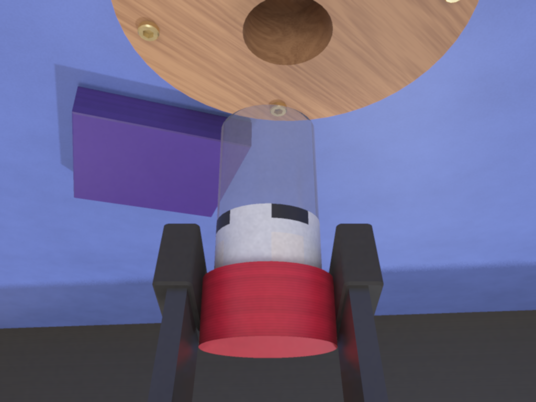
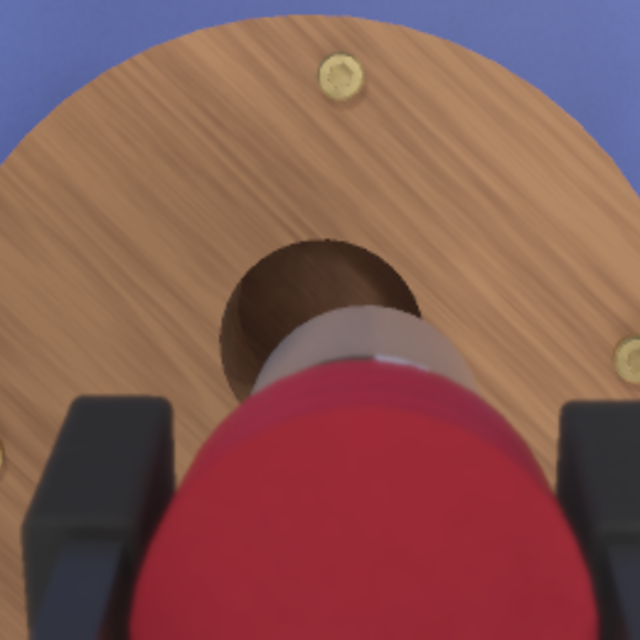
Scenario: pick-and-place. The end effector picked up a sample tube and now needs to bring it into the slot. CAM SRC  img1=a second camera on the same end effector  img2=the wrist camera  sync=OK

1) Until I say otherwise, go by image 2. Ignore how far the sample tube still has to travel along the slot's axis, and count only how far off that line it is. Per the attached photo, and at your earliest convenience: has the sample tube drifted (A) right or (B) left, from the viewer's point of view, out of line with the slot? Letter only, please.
A
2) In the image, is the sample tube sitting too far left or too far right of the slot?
Right
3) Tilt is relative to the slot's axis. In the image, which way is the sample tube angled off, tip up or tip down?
Tip down
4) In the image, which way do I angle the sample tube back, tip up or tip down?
Tip up
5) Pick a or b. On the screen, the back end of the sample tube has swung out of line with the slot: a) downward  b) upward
b
